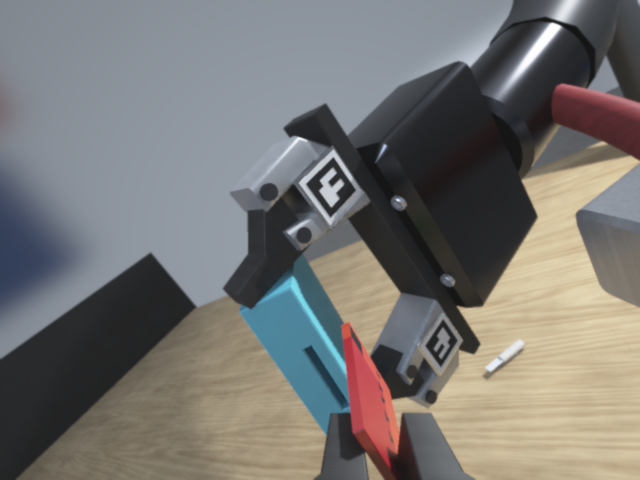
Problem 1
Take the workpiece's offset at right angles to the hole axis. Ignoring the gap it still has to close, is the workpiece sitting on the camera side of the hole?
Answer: Yes
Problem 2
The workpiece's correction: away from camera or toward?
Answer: Away from the camera.
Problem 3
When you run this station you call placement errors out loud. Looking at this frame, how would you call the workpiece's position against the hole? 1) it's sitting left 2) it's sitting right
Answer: 2
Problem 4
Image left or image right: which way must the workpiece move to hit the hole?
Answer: Image left
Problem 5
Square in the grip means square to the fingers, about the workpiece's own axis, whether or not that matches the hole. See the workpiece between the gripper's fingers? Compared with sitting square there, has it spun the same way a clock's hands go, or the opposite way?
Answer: It has spun the opposite way to a clock's hands, by 28°.
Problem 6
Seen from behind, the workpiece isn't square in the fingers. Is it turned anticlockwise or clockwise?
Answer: anticlockwise
